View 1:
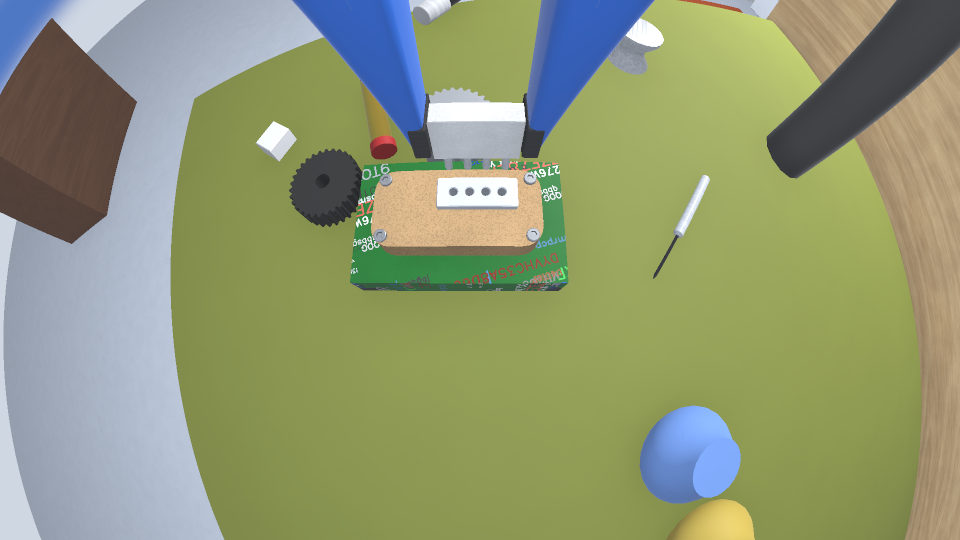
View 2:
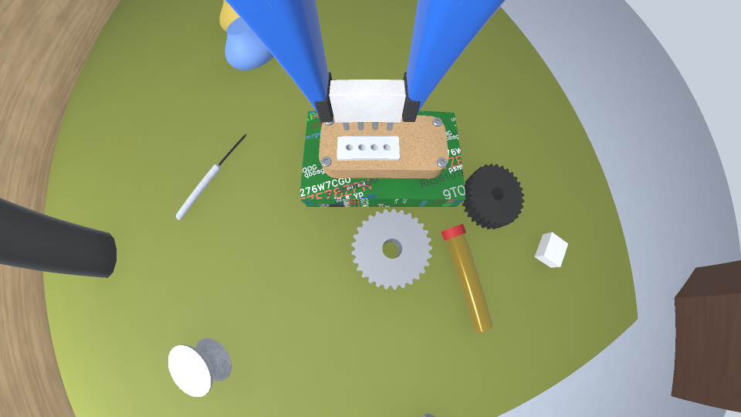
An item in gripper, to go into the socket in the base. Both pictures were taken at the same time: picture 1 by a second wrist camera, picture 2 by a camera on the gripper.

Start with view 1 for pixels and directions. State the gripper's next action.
It's lined up and straight, so push it straight in.
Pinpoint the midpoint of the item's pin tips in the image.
(477, 166)
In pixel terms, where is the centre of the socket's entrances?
(477, 191)
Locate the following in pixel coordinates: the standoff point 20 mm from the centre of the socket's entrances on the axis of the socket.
(476, 171)
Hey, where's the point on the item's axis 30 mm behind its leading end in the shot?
(476, 123)
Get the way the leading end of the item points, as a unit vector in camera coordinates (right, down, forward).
[0.00, 0.24, 0.97]
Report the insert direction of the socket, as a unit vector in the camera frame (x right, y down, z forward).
[0.00, 0.24, 0.97]
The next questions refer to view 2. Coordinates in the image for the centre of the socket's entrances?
(368, 146)
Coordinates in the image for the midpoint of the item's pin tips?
(368, 128)
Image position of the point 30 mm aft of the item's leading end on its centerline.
(367, 95)
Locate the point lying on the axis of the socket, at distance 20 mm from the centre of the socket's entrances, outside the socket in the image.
(368, 131)
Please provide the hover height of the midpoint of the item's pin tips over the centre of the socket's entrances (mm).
23.6 mm
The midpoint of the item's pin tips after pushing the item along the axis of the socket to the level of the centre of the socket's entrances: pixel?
(368, 146)
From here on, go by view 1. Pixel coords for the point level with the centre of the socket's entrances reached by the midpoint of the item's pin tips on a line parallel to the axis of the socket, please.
(477, 191)
